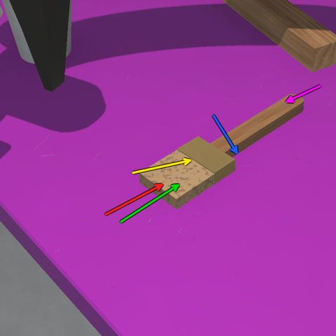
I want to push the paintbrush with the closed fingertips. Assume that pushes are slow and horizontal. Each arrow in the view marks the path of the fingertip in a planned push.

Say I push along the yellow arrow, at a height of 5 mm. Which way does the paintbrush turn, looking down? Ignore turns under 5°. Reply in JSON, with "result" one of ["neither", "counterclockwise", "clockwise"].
{"result": "counterclockwise"}
